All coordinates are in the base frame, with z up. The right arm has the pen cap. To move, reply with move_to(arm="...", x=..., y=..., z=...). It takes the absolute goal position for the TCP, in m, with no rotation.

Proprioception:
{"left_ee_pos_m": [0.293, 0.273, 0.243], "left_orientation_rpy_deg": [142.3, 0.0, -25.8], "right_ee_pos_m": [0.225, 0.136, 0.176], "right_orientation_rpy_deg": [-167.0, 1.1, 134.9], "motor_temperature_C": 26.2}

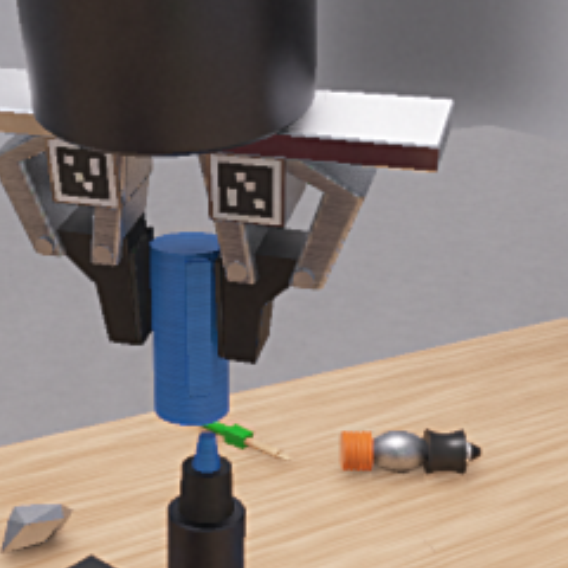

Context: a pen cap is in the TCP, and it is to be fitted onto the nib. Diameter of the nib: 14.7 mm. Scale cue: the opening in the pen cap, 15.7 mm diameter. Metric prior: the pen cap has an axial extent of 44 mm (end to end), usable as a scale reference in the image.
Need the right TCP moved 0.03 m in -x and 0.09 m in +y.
move_to(arm="right", x=0.195, y=0.226, z=0.176)
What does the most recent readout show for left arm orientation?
[142.3, 0.0, -25.8]
